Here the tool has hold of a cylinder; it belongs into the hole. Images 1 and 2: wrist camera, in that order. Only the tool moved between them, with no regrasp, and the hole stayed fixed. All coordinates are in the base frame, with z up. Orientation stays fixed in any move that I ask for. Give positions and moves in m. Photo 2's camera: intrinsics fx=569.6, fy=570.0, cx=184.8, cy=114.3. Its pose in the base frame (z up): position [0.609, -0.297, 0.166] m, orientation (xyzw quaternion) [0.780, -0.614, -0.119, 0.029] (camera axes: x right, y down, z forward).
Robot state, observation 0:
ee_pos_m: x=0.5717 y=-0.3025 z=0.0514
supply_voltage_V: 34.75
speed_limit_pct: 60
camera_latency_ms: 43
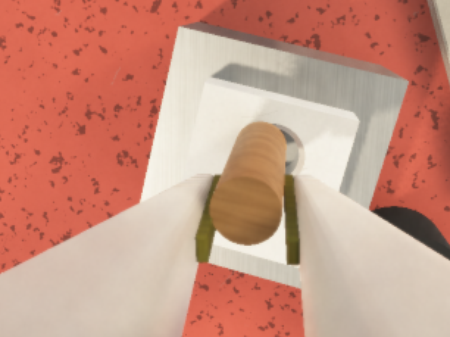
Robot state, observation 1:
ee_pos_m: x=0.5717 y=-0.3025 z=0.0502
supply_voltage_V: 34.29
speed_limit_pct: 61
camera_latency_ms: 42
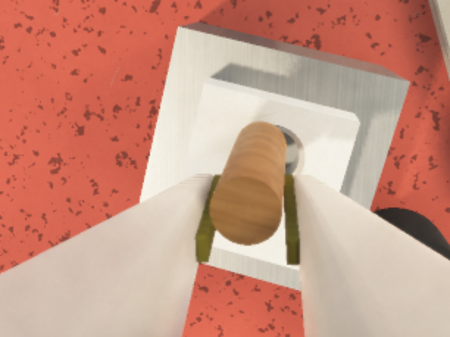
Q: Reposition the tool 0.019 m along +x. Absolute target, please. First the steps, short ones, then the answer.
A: Now at x=0.5717 y=-0.3025 z=0.0502
Move by x=0.0190 y=0.0000 z=0.0000
x: 0.5717 + 0.0190 = 0.5907
y: -0.3025 + 0.0000 = -0.3025
z: 0.0502 + 0.0000 = 0.0502
Final answer: x=0.5907 y=-0.3025 z=0.0502
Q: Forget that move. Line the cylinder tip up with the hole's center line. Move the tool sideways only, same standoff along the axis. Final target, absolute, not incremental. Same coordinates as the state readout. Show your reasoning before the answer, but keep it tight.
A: Now at x=0.5717 y=-0.3025 z=0.0502
Move by x=-0.0023 y=-0.0031 z=0.0000
x: 0.5717 - 0.0023 = 0.5694
y: -0.3025 - 0.0031 = -0.3056
z: 0.0502 + 0.0000 = 0.0502
Final answer: x=0.5694 y=-0.3056 z=0.0502
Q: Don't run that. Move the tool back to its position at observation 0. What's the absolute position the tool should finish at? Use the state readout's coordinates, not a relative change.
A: x=0.5717 y=-0.3025 z=0.0514
